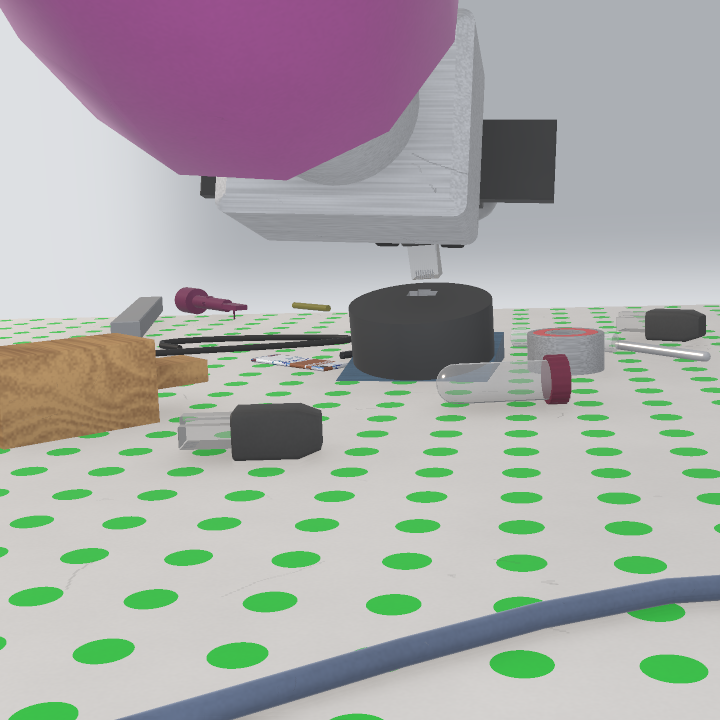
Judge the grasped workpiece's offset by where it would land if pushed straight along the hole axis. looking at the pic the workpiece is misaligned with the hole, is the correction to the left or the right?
to the left
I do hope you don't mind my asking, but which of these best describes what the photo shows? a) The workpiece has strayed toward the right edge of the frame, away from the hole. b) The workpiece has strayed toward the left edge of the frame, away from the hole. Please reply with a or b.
a
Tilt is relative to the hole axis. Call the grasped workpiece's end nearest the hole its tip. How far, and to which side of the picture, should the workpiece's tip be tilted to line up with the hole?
4° to the left
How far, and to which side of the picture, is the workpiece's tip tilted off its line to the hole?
4° to the right
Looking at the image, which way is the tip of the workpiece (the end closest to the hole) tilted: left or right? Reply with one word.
right
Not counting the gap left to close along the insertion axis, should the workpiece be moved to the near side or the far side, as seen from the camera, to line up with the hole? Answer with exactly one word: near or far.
far
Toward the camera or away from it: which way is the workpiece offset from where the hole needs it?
Toward
